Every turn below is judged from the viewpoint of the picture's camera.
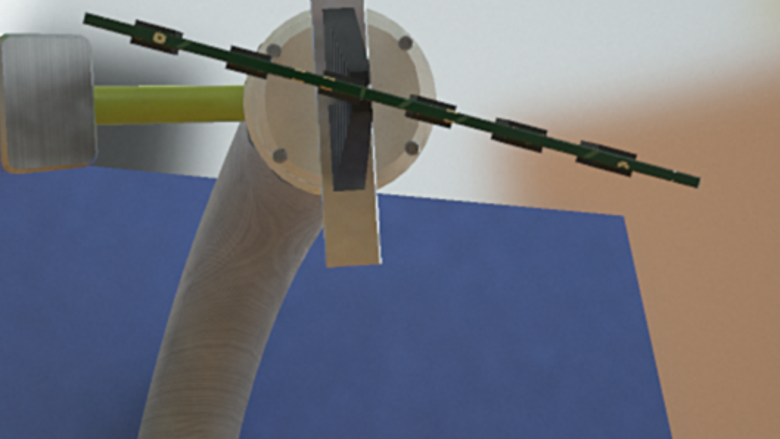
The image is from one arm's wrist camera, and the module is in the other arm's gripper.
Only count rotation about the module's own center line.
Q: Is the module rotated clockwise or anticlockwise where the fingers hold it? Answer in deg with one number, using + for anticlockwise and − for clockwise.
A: -18

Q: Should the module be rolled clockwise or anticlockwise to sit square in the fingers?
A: Anticlockwise
